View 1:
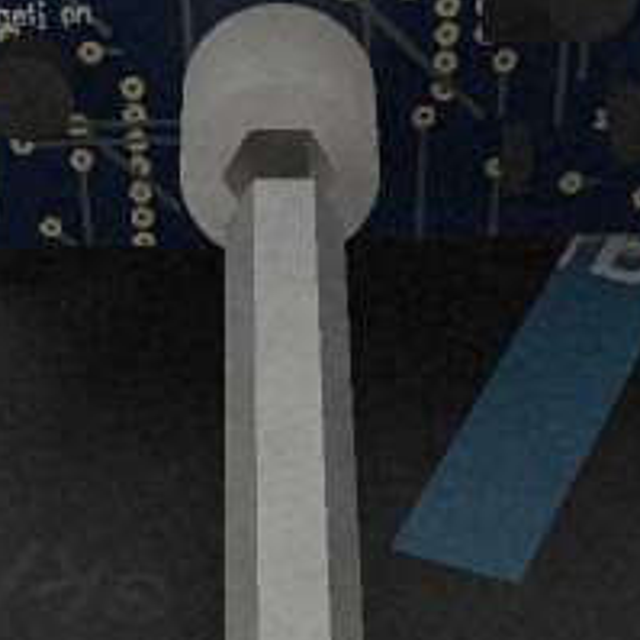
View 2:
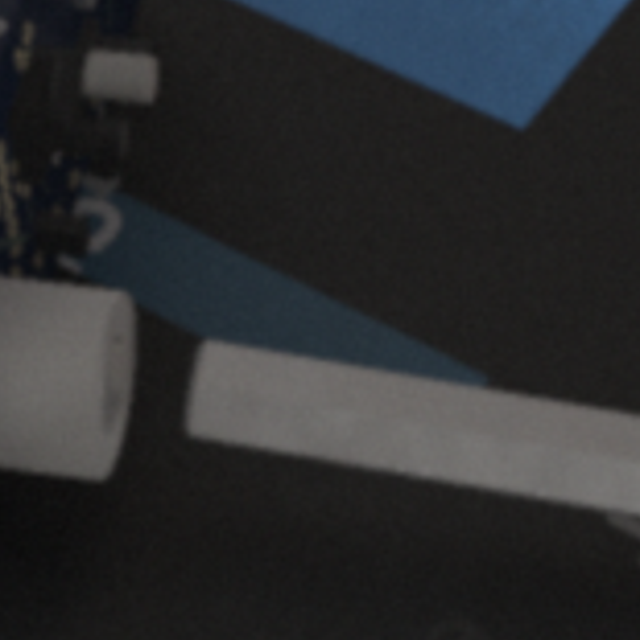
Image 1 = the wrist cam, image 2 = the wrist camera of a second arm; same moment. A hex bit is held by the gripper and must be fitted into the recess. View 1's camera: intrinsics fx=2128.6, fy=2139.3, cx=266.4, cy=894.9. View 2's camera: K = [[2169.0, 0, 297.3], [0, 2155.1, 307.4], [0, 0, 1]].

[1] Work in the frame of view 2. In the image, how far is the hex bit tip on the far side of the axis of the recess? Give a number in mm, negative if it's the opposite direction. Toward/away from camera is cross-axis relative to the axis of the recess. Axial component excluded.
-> -0.4
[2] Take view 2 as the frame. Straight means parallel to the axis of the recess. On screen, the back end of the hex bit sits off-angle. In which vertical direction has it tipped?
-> Down
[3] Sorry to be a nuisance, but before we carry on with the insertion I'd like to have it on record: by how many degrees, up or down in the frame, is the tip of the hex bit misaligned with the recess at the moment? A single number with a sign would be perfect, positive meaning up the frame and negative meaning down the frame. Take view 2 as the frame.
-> +3°
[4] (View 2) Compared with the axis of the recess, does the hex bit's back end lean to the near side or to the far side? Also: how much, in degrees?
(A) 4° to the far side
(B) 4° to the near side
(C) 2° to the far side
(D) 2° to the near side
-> A
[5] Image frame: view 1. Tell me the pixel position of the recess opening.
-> (280, 176)
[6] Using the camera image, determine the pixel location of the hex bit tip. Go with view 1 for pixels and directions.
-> (284, 218)
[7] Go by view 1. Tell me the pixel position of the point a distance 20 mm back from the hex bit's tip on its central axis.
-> (288, 390)
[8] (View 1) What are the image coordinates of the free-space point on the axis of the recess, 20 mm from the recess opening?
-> (282, 322)
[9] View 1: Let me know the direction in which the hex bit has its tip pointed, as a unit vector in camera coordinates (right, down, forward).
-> [-0.01, -0.83, 0.56]
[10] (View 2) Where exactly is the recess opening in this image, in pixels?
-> (113, 386)
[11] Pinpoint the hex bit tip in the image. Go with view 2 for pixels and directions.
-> (193, 388)
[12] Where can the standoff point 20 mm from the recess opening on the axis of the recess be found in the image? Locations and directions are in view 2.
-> (338, 414)
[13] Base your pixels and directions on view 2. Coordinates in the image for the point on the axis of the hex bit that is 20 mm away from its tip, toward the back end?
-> (419, 428)
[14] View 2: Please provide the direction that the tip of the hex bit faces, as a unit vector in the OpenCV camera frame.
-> [-0.98, -0.17, 0.05]
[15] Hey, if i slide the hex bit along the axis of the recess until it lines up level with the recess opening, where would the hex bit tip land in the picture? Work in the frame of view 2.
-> (113, 378)
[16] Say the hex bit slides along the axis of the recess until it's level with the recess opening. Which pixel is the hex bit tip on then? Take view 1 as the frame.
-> (283, 168)
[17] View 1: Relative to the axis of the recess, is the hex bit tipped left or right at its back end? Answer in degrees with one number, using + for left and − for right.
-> 0
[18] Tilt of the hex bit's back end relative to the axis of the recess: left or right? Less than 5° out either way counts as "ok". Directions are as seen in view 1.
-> ok
